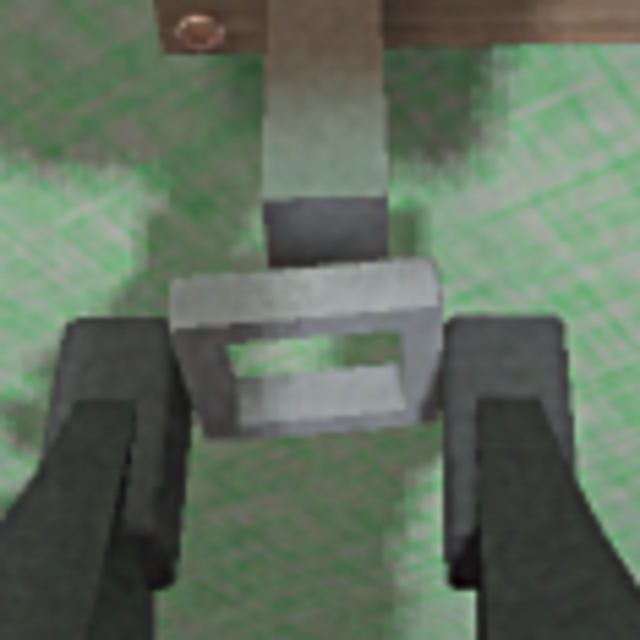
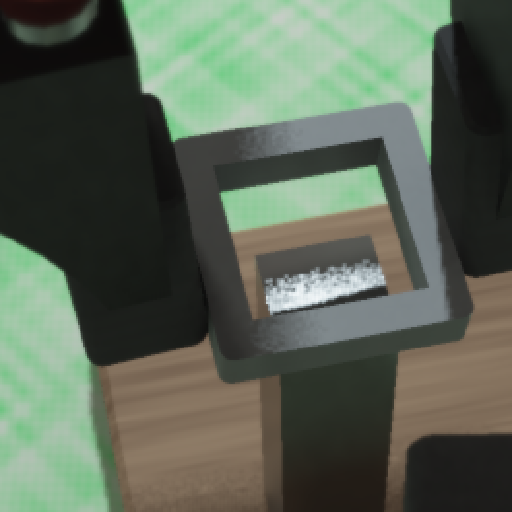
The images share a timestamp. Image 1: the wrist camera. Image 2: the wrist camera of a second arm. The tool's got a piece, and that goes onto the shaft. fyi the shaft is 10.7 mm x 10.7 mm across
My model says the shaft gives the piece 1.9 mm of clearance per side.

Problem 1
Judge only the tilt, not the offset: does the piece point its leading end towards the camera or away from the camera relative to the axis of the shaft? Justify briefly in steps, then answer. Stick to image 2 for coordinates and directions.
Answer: If it were straight, the piece would be seen about 35° from end-on
It's seen about 29° from end-on
Its rear end leans 35 - 29 = 6° towards the camera, so its leading end points away from the camera
Answer: Away
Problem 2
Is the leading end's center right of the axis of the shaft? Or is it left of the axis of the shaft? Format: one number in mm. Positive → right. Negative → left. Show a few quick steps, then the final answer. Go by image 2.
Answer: Leading end at (314, 253), shaft at (326, 293)
Gap along the axis ≈ 8.7 mm
Pushed straight on, it lands at (314, 310)
Its miss has a component of 11.9 px left
Scale that way ≈ 11.36 px/mm
Offset = 11.9 / 11.36 = 1.0 mm
Answer: -1.0
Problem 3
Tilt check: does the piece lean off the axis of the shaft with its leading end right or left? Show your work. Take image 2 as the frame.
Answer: Leading end at (314, 253)
10 mm back along its center line: (325, 191)
If it were straight, that would be at (315, 180)
The difference has a component of 10.1 px right
At about 12.68 px/mm, that's 10.1 / 12.68 = 0.8 mm
Its rear end leans asin(0.8 / 10) = 5° that way, so its leading end points left
Answer: Left
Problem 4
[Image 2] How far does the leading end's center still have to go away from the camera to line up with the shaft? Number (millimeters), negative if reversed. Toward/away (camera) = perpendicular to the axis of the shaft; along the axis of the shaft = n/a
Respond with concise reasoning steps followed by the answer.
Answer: Image 2: leading end at (314, 253), shaft at (326, 293)
Image 1: leading end at (311, 331), shaft at (327, 238)
Let g be the gap along the axis, d the offset away from image 2's camera, and s the offset to the right in image 2
s ≈ -1.0 mm
In image 2 it looks 3.3 mm out along the axis: 0.55 g + 0.83 d = 3.3
In image 1 it looks 7.7 mm out along the axis: 0.77 g - 0.62 d + 0.13 s = 7.7
Solving: g = 8.7 mm, d = -1.8 mm
Answer: 1.8
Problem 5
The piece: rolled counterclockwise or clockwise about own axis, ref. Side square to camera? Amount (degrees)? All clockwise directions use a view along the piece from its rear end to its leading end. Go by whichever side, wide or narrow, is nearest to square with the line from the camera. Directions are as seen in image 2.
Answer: 23° counterclockwise
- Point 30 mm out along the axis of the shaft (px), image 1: (331, 555)
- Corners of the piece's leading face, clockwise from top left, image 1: (166, 277), (437, 253), (435, 376), (205, 396)
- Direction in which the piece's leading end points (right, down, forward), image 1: [-0.09, -0.83, 0.55]
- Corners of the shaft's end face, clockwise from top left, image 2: (254, 255), (370, 234), (399, 332), (280, 354)
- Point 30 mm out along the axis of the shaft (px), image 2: (331, 69)
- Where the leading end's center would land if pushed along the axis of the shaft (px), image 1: (311, 249)
